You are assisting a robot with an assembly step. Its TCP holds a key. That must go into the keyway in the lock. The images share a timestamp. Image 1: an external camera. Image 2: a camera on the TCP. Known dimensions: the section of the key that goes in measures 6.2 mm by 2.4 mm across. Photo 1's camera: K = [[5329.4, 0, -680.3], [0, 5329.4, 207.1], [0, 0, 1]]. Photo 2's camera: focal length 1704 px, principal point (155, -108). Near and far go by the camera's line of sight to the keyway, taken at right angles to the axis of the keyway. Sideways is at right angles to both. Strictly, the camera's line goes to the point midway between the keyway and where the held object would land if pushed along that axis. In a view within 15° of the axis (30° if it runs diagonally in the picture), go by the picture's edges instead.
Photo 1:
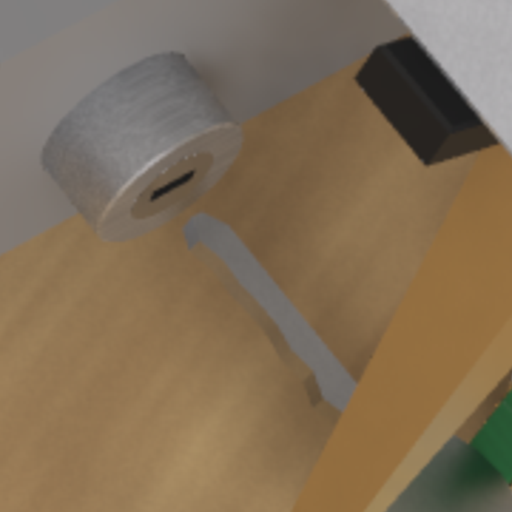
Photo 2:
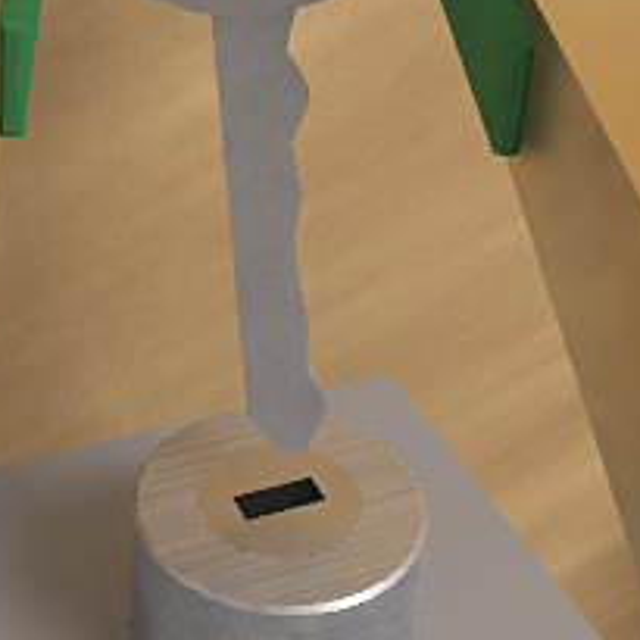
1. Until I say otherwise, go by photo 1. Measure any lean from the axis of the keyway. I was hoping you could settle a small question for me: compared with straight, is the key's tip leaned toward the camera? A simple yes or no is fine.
Yes
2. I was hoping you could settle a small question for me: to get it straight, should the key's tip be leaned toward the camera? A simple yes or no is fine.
No
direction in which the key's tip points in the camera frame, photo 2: [0.09, 0.95, 0.28]
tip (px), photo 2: (292, 439)
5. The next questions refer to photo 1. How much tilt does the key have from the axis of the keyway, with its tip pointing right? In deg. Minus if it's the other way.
0
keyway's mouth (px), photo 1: (172, 185)
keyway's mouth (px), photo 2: (279, 499)
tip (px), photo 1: (192, 219)
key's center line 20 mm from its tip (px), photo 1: (295, 348)
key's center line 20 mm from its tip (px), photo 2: (272, 191)
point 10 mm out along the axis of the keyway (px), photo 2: (284, 387)
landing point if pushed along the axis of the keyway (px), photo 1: (166, 188)
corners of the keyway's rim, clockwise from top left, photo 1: (152, 191), (195, 168), (191, 179), (149, 202)
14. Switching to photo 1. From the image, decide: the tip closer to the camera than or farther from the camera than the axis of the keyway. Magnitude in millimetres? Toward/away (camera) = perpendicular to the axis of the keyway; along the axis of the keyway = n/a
0.4 mm closer
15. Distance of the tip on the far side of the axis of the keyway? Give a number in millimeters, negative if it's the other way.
-0.4
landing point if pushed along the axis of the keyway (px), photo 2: (289, 496)
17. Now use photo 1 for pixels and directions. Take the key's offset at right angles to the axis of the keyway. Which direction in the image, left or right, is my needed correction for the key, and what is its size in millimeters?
Right, 0.7 mm
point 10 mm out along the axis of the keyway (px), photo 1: (221, 246)
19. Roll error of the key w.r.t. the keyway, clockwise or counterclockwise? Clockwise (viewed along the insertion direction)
clockwise
